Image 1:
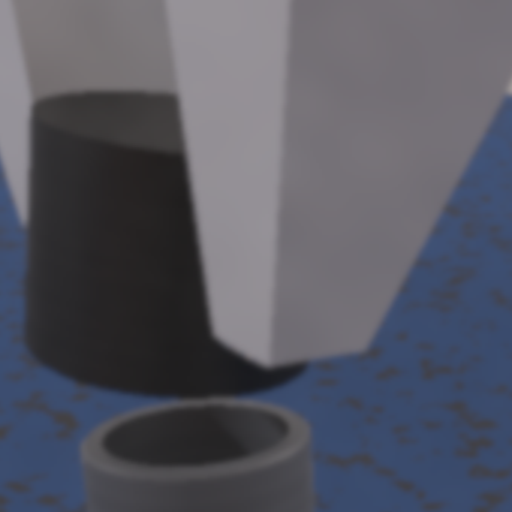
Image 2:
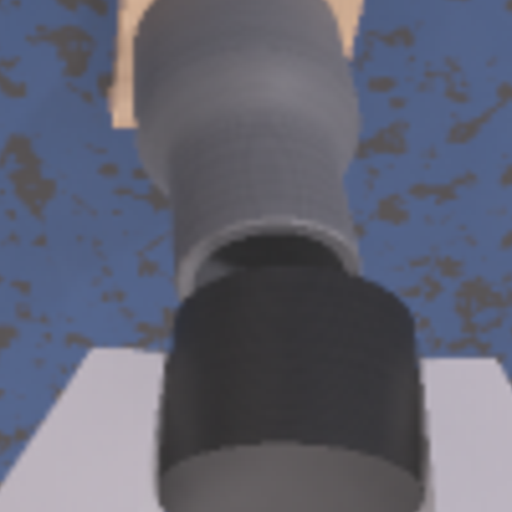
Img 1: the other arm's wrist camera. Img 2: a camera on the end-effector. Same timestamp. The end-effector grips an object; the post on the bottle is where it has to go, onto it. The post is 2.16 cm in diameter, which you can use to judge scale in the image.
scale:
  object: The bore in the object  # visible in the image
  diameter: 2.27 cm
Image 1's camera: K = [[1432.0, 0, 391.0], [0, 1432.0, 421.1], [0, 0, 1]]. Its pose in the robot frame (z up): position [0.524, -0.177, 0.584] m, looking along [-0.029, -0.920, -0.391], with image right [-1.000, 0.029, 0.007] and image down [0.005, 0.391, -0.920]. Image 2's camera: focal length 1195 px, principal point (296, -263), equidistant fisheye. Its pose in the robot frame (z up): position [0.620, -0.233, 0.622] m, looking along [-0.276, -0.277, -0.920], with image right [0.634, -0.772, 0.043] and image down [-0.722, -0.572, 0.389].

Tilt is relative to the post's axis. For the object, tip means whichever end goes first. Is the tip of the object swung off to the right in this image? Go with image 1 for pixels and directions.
No.

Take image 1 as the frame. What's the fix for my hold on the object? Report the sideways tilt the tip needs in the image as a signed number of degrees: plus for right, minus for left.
8.5°

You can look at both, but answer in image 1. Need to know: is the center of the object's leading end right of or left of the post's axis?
left

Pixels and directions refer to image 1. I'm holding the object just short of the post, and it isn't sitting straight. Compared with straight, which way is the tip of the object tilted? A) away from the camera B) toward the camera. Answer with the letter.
A

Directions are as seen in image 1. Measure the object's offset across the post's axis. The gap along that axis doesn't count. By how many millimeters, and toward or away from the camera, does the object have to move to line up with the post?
1.1 mm toward the camera.

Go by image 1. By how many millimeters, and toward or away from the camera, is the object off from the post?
1.1 mm away from the camera.
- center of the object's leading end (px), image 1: (169, 347)
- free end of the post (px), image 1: (196, 433)
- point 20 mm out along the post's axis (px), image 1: (178, 224)
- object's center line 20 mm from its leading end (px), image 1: (184, 134)
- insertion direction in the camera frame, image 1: [0.03, 0.94, 0.33]
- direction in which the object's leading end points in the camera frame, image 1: [-0.12, 0.92, 0.37]
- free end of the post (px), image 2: (269, 283)
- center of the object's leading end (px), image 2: (294, 332)
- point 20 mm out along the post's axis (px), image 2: (289, 423)
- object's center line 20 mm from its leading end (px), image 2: (290, 491)
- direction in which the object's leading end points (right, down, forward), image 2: [0.02, -0.48, 0.88]
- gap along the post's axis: 0.0083 m
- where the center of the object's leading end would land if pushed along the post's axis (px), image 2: (285, 276)
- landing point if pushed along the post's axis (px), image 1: (176, 431)
